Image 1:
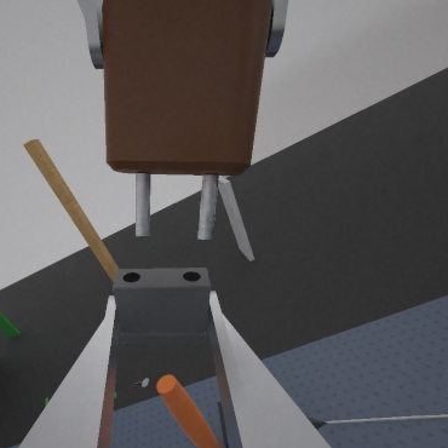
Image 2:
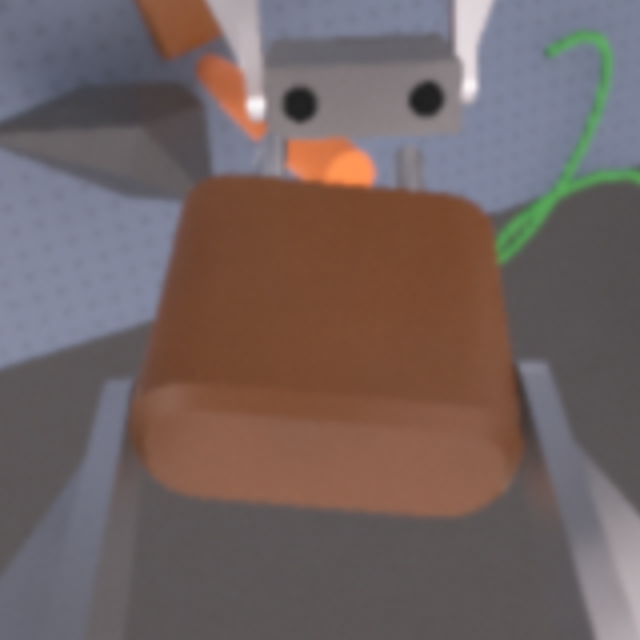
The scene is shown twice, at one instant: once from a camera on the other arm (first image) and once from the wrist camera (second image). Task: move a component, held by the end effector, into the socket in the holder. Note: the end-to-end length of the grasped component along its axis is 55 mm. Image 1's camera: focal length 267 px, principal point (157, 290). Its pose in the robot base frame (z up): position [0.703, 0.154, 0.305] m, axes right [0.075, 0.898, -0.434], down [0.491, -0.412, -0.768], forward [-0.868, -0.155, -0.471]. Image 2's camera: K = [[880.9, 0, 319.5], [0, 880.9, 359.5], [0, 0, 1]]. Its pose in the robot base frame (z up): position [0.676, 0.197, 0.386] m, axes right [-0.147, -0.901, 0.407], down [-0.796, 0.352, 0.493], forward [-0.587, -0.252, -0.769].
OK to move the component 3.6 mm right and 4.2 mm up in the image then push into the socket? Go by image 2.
Not yet. Swing the component's rear end 3° right and 18° up in the image, pivoting on its tip. Turn it 7° counterclockwise, as seen from its rear end. Then make that move, and slide it straight in.

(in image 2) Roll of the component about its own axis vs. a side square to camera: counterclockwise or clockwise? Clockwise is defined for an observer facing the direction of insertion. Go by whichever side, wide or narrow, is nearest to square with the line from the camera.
clockwise

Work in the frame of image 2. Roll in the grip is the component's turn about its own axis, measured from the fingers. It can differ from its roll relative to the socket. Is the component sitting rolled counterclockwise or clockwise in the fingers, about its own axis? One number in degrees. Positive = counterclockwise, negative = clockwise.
-6

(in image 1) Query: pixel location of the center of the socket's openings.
(161, 276)

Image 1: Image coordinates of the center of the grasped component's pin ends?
(173, 238)

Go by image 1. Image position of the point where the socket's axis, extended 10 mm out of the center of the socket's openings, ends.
(160, 248)

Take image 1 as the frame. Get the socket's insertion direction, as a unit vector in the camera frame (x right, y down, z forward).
[0.04, 0.80, 0.60]

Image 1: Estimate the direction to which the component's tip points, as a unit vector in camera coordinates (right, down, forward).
[-0.03, 0.94, 0.33]

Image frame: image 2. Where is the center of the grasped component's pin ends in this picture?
(340, 150)

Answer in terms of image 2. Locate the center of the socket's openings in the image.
(363, 102)

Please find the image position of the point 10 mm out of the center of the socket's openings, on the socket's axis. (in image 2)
(366, 118)

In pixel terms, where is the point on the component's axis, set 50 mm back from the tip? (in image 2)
(326, 428)

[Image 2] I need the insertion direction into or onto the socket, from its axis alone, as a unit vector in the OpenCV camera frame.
[0.00, -0.49, 0.87]

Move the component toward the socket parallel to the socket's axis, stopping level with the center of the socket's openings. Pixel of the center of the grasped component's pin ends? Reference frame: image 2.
(338, 129)

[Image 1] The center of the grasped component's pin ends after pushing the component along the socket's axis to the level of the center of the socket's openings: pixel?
(173, 269)
